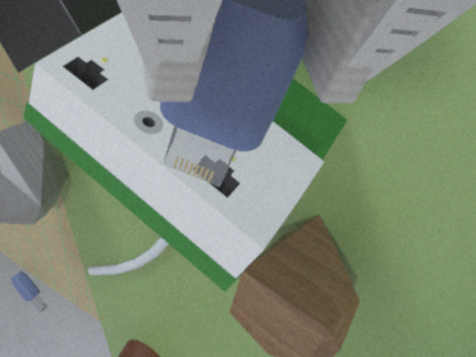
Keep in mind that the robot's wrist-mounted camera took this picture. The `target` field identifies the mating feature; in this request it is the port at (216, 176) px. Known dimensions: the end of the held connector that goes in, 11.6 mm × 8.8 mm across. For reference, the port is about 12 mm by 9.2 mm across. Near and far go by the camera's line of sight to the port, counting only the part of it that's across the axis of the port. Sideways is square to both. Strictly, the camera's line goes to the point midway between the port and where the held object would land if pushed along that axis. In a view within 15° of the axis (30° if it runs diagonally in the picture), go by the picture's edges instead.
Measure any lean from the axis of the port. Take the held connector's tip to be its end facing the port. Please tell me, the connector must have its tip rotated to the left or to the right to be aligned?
To the left.
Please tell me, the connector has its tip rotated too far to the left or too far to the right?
Too far to the right.
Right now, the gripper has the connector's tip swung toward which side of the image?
Right
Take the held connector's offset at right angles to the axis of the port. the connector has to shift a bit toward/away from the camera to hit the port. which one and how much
away, 25 mm
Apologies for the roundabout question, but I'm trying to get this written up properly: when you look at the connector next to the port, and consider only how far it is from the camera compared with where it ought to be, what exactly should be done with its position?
Move it farther from the camera
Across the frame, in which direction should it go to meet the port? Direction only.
right
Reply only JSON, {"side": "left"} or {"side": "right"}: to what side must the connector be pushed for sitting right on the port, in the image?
{"side": "right"}
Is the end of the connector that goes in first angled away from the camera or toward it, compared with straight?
away
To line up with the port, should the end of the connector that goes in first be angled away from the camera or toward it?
toward
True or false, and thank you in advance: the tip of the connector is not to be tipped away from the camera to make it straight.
True
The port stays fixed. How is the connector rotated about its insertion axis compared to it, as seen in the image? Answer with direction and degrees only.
counterclockwise 17 degrees
